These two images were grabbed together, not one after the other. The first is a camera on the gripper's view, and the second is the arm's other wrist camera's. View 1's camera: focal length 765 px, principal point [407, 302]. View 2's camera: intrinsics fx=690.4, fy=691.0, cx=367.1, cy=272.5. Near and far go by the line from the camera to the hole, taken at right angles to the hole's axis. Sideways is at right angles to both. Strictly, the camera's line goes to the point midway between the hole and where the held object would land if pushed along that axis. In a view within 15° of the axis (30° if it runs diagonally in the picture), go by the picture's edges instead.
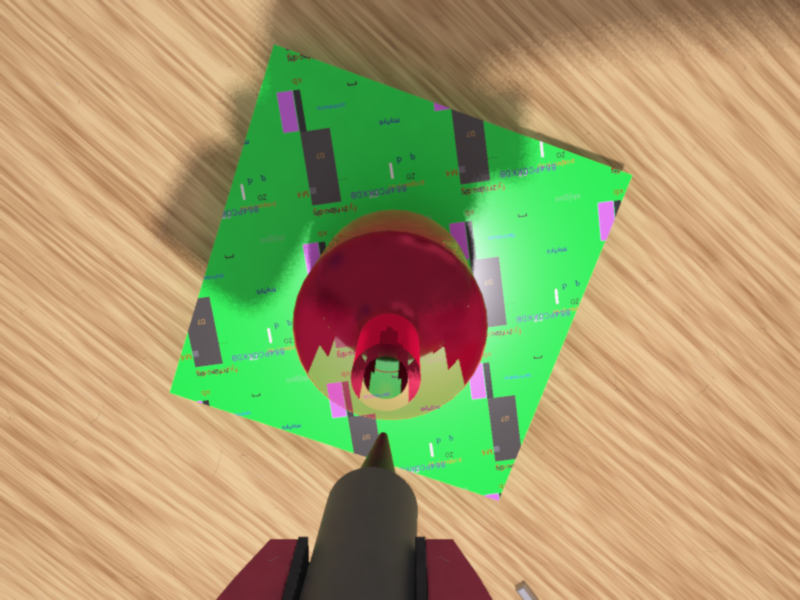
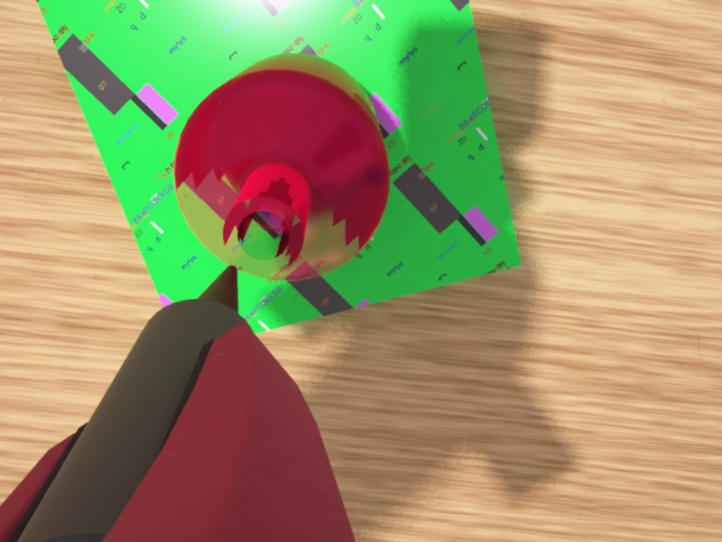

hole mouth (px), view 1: [385, 377]
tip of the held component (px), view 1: [383, 436]
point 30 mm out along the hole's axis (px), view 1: [382, 420]
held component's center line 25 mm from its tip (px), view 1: [375, 487]
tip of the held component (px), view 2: [231, 270]
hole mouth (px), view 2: [263, 236]
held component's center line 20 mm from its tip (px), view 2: [214, 314]
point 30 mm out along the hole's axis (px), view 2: [245, 286]
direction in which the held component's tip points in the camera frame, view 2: [-0.05, -0.35, 0.94]
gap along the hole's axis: 30 mm
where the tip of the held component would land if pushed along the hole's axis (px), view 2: [251, 222]
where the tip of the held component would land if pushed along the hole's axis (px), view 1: [386, 392]

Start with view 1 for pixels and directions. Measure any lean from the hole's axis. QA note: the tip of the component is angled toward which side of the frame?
Right

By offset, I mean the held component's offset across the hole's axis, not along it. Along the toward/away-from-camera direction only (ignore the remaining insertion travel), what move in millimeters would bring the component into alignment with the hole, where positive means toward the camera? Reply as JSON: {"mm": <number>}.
{"mm": 4}

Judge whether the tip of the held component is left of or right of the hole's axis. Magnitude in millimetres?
1 mm right

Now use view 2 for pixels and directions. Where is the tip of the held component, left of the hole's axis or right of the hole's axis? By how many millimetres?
3 mm left

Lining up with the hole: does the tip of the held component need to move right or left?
right

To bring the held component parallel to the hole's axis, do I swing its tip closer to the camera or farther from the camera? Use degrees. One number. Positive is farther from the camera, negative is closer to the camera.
-1

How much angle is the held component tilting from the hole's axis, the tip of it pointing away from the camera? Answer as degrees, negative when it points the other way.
+1
